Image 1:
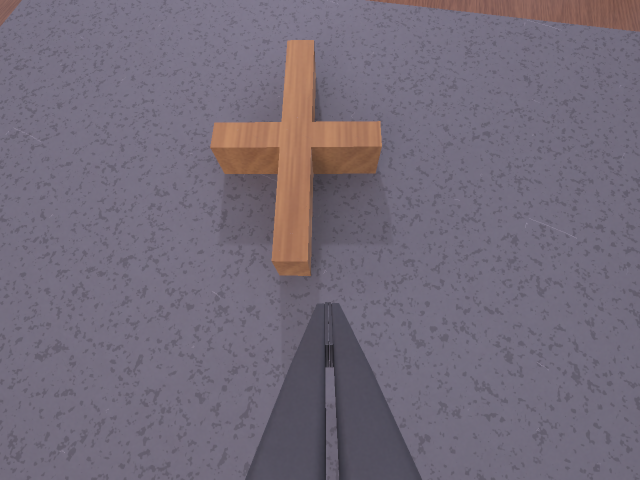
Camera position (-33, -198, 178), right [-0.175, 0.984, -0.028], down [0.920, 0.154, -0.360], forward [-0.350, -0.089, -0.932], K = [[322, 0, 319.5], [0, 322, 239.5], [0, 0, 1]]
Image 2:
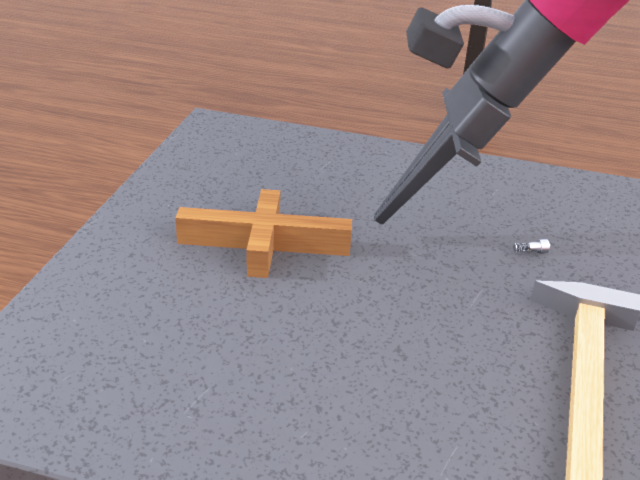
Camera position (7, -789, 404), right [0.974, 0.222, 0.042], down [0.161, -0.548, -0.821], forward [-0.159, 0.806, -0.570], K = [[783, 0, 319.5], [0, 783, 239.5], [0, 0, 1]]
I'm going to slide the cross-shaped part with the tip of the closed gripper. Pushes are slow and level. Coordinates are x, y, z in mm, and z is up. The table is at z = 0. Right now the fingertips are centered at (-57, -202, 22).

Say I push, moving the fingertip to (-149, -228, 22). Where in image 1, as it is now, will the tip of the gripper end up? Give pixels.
(311, 147)

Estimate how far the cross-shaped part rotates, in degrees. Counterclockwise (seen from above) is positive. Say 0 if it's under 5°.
0

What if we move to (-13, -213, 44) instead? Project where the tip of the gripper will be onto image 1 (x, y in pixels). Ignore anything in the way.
(279, 413)

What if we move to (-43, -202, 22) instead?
(323, 341)
